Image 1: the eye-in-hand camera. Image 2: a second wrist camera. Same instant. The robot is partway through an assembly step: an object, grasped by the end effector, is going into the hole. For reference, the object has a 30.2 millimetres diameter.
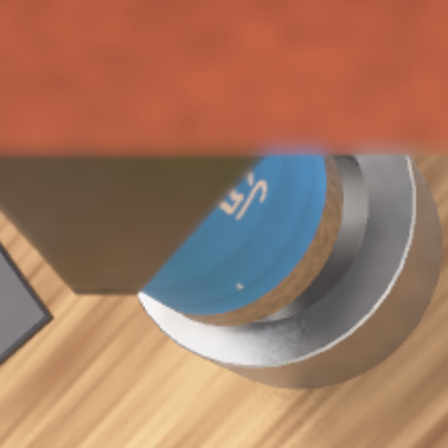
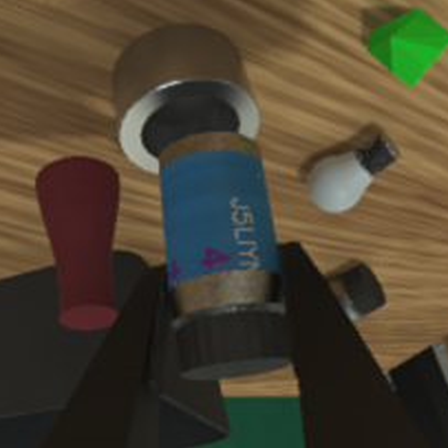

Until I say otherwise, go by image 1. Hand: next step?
Tilt the object's rear end 9° right and 6° down in the image, pivoting on its leading end. Move the object 1 mm left and 4 mm up in the image. Then slide it straight in.
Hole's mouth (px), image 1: (260, 216)
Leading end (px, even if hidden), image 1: (245, 224)
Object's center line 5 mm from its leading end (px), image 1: (228, 211)
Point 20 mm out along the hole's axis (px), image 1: (219, 178)
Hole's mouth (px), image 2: (190, 131)
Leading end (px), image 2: (208, 152)
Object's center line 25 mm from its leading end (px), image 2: (218, 229)
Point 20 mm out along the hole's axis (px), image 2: (202, 182)
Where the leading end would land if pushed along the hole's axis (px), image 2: (202, 127)
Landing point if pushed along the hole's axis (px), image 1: (265, 241)

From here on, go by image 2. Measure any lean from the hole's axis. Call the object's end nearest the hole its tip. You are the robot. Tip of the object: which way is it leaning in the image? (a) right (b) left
a

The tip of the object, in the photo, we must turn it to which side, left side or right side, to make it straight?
left

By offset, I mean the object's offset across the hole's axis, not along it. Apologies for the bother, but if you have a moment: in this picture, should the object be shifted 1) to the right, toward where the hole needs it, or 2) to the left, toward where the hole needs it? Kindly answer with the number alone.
2
